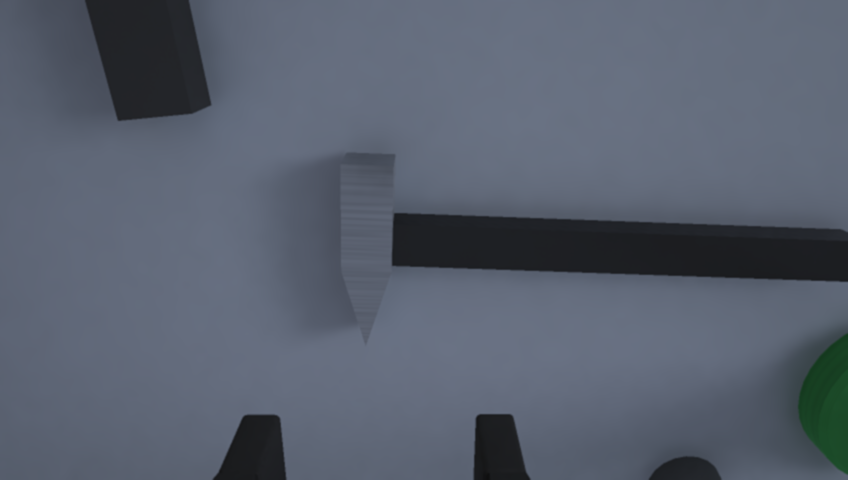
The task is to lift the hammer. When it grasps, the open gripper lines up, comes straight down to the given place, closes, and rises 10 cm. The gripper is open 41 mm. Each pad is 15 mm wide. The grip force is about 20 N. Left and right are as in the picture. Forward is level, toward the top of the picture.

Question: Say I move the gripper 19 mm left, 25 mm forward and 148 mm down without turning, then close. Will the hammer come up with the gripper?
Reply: Yes.
